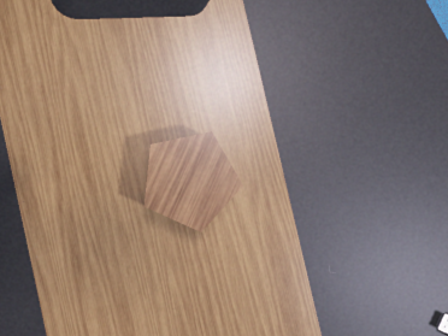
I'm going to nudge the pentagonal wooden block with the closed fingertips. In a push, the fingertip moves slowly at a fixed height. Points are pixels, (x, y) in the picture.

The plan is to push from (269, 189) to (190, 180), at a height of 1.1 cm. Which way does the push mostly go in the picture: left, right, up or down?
left

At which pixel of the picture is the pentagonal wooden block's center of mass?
(189, 180)

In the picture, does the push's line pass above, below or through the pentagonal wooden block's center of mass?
Through it

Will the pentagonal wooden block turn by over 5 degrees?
No
